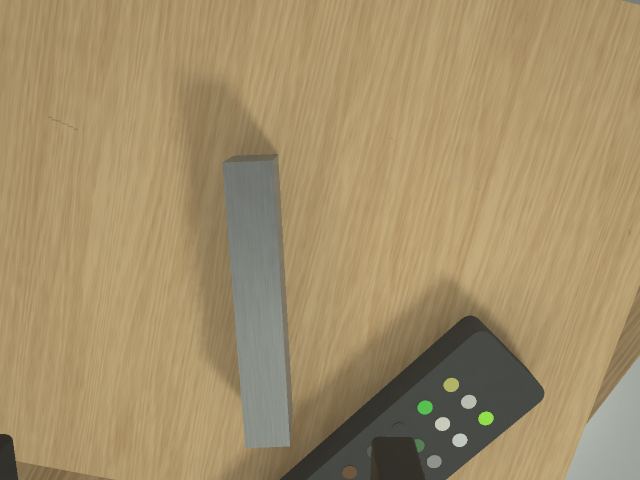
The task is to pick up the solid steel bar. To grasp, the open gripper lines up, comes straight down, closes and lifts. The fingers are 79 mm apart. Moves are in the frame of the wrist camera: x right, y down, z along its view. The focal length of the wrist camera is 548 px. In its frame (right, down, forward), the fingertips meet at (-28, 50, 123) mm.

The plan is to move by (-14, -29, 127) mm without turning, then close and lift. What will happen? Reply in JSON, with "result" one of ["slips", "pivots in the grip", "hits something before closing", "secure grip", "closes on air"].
{"result": "secure grip"}

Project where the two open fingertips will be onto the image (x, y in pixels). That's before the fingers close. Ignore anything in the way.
(139, 284) and (313, 286)

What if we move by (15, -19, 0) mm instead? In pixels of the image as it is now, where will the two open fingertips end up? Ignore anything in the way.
(84, 376) and (437, 379)
